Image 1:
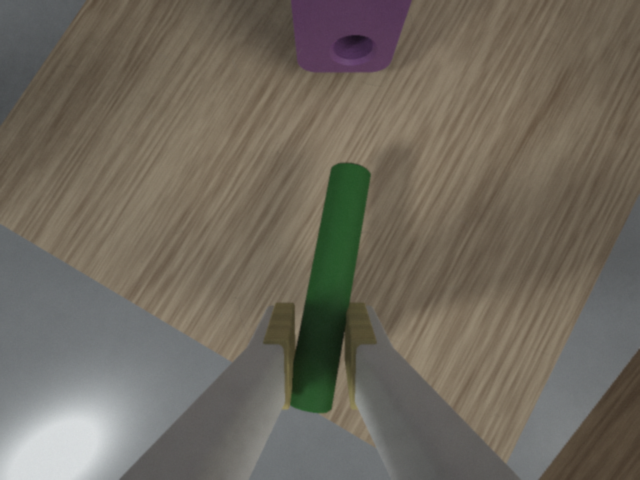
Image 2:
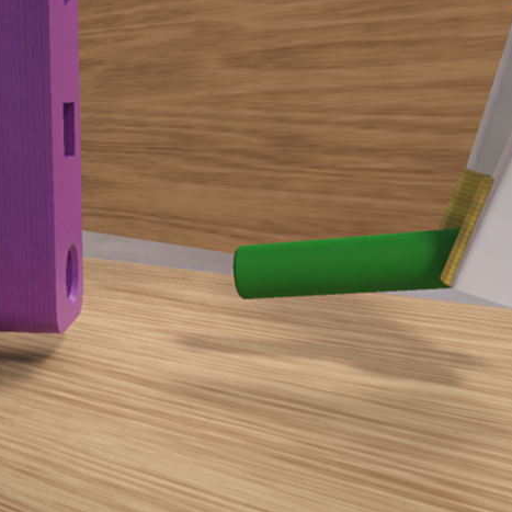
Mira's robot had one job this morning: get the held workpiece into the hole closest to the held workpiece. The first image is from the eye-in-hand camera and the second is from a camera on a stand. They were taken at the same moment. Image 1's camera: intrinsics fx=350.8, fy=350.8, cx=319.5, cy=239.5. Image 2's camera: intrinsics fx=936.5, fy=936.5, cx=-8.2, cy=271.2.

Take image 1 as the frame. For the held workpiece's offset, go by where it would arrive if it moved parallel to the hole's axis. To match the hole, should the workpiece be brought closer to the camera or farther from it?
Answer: Farther
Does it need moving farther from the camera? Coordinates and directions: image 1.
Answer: Yes.
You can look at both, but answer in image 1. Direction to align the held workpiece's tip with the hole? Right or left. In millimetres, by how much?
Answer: right, 1 mm
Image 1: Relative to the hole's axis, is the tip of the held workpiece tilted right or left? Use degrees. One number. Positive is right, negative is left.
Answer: 10
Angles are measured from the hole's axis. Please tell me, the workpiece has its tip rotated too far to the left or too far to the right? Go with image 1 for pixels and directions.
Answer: Too far to the right.
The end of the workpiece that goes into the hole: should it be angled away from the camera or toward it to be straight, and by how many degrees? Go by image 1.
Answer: Toward the camera, 8°
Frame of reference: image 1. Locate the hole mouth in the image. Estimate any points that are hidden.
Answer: [353, 51]
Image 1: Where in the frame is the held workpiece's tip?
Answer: [351, 170]
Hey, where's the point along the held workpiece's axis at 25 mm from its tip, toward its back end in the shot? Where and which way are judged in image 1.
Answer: [340, 228]
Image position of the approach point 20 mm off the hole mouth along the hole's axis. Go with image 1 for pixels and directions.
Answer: [353, 95]
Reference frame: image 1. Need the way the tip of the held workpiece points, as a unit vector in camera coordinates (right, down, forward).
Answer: [0.18, -0.96, 0.21]
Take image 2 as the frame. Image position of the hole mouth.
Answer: [72, 274]
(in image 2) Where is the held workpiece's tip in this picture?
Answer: [239, 272]
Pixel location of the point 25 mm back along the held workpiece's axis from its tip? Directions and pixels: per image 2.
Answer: [324, 267]
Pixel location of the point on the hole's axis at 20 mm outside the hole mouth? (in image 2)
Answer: [133, 275]
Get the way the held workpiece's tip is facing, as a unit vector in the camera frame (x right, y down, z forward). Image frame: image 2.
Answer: [-0.88, 0.07, 0.47]
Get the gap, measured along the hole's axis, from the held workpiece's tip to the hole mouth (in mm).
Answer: 53 mm
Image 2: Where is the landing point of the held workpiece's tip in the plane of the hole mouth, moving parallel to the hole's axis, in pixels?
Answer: [71, 270]
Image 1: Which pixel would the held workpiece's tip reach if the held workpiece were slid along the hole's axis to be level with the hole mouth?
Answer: [350, 48]
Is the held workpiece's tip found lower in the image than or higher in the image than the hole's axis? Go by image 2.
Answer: higher
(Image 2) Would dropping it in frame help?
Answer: Yes
